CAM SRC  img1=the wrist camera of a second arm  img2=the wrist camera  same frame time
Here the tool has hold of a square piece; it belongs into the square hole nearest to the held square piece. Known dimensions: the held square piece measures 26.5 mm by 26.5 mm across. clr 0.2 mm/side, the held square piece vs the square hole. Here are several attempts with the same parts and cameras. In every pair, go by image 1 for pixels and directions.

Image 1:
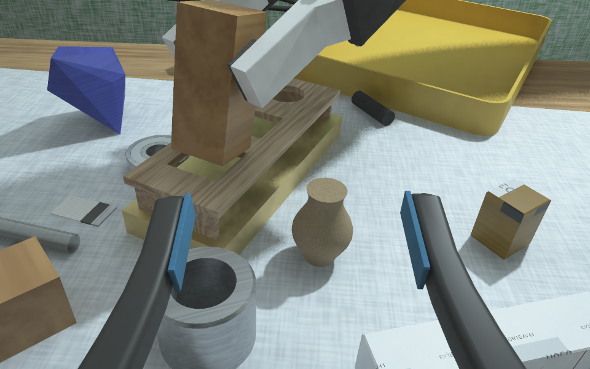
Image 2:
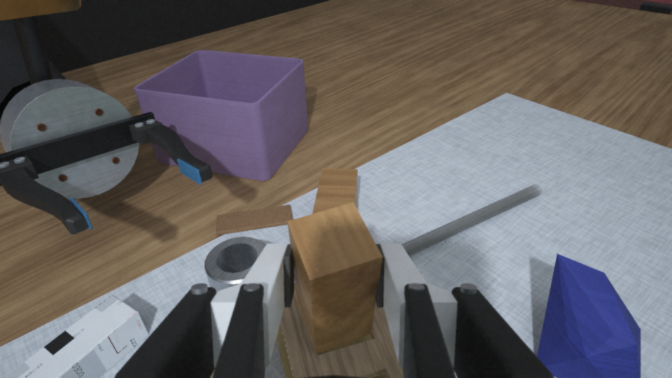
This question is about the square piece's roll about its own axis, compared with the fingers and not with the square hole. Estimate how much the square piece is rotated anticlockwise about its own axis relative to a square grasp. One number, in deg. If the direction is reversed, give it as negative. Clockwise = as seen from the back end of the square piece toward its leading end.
20
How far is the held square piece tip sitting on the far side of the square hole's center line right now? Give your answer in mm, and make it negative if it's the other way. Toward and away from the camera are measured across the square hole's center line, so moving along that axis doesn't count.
-0.8
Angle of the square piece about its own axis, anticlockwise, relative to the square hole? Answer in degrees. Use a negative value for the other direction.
3
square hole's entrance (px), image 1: (207, 158)
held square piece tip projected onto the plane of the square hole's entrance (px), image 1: (212, 159)
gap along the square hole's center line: 6.0 mm

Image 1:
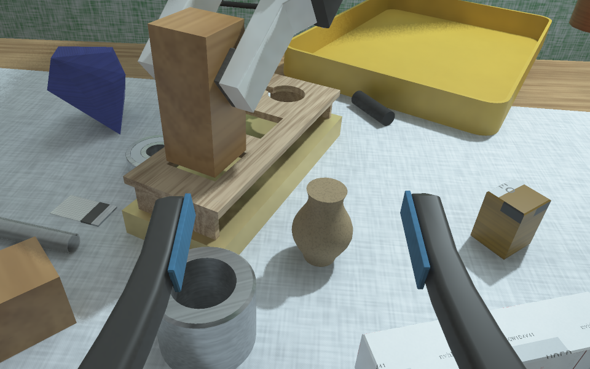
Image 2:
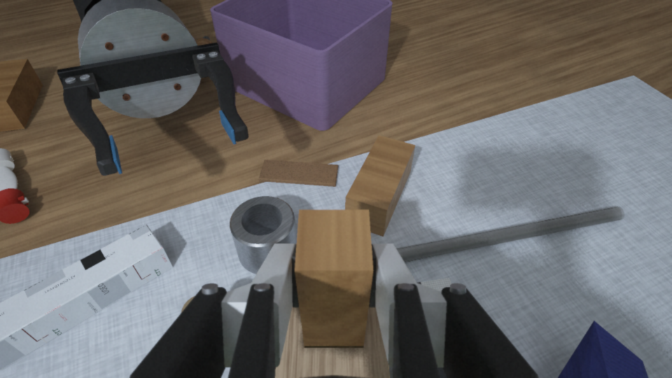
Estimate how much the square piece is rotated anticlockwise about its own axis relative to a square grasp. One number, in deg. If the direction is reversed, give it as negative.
0
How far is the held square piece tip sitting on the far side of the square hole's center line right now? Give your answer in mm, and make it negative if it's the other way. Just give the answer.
0.0
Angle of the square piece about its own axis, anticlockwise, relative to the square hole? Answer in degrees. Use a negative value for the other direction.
0
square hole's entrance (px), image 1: (207, 158)
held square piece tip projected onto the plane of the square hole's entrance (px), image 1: (207, 158)
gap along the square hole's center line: 1.8 mm
